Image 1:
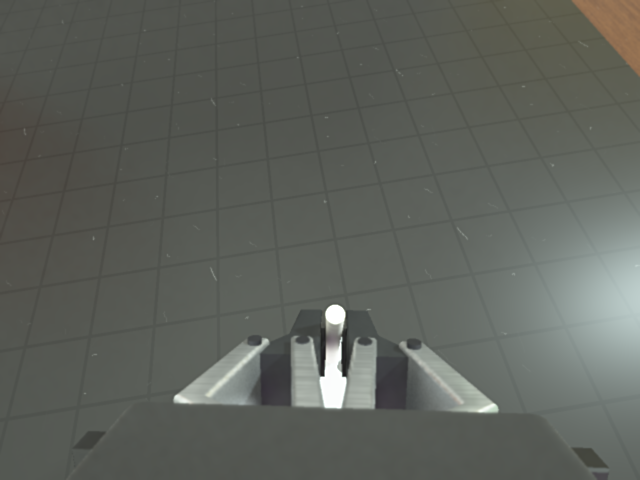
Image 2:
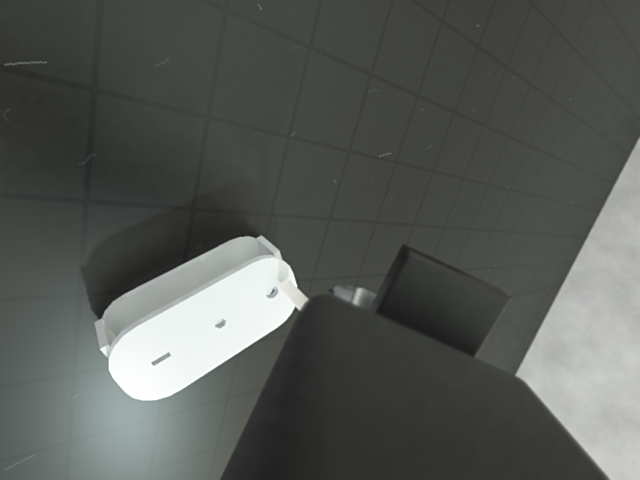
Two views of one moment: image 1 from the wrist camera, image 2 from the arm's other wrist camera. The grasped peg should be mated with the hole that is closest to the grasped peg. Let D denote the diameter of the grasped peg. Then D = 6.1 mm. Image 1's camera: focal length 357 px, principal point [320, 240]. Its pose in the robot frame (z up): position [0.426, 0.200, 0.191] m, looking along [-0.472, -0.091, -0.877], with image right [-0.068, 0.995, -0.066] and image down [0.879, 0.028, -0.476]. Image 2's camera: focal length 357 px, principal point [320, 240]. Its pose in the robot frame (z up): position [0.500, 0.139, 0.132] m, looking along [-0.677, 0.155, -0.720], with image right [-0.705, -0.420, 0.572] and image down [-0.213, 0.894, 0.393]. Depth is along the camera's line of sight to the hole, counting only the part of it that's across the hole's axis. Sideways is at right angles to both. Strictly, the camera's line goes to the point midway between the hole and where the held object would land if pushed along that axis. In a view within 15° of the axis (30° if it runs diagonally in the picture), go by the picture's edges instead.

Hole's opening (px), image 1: [343, 365]
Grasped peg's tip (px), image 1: [331, 357]
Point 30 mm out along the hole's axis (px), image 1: [343, 353]
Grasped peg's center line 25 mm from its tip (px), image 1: [332, 345]
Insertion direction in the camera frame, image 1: [0.07, 0.48, 0.88]
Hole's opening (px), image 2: [272, 292]
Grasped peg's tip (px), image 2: [285, 285]
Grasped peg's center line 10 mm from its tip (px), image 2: [296, 297]
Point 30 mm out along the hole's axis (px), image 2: [307, 328]
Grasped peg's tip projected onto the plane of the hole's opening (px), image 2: [282, 282]
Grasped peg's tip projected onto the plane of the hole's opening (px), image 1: [331, 358]

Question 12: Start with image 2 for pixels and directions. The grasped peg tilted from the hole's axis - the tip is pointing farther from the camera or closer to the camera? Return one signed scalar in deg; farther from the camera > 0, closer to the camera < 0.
-3

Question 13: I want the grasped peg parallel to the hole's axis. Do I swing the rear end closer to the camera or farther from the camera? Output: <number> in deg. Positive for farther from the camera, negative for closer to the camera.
-3

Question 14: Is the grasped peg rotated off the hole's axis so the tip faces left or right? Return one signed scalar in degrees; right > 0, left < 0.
2

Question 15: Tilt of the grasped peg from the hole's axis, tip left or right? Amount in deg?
2° right

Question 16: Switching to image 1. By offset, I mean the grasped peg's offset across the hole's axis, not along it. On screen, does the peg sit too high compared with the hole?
Yes

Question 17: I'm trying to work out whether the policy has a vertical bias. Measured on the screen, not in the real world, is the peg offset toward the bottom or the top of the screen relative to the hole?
Top
